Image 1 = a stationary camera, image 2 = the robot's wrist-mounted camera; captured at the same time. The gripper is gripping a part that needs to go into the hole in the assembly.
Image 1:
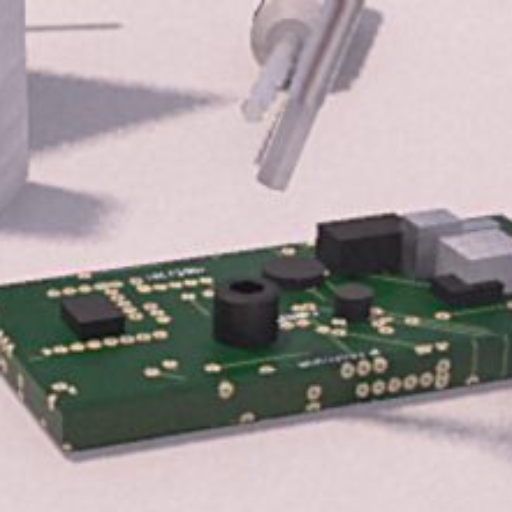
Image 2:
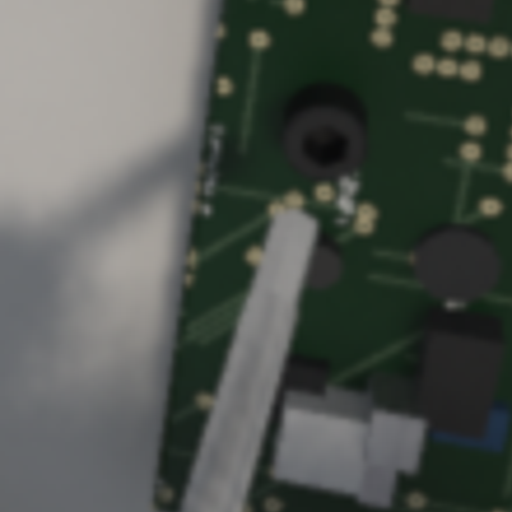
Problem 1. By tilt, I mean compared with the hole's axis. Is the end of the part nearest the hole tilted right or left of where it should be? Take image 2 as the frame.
right
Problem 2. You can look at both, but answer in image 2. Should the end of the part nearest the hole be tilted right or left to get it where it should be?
left
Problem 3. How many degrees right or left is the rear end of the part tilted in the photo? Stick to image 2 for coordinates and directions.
10.1° left.
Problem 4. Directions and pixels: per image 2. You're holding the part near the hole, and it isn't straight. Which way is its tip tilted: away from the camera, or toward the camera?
toward
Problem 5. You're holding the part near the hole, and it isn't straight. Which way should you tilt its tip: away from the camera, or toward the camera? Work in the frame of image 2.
away
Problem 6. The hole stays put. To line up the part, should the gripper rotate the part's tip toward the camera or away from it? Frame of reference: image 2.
Rotate the tip 16.5° away from the camera.
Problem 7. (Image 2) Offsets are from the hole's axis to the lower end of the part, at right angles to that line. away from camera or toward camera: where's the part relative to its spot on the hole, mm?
away from camera, 1 mm
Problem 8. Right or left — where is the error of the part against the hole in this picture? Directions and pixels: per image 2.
Left
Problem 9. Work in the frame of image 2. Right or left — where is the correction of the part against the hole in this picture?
Right
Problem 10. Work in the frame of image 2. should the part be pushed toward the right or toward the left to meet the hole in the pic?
toward the right
